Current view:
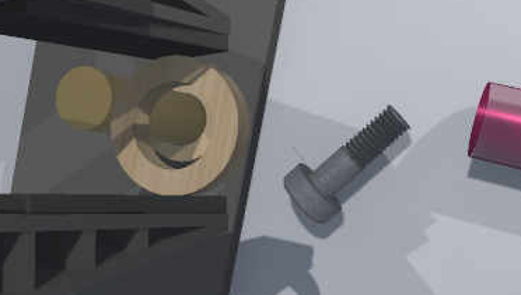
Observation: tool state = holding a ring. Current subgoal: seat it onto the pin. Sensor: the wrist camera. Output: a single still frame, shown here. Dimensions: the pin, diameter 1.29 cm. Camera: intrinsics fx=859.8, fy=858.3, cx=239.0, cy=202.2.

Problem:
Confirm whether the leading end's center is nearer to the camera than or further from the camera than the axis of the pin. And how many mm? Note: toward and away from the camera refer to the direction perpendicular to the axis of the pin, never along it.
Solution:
36.2 mm nearer
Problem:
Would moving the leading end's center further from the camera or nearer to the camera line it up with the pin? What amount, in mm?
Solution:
36.2 mm further
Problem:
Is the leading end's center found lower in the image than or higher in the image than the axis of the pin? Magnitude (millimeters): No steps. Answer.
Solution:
1.5 mm lower
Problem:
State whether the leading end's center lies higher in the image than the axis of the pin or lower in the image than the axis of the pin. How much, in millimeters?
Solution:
1.5 mm lower
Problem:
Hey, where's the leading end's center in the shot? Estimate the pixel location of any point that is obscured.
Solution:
(186, 128)
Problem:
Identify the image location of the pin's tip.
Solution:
(83, 98)
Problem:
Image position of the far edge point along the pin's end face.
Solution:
(56, 92)
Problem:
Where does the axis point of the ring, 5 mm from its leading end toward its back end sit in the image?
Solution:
(173, 125)
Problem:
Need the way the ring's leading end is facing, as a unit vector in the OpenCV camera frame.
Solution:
[0.36, -0.01, 0.93]
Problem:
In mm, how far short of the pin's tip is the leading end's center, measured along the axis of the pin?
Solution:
26.9 mm
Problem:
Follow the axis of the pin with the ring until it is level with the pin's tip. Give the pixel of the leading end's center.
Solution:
(247, 139)
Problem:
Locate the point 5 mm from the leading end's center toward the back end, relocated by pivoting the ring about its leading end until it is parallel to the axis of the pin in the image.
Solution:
(173, 125)
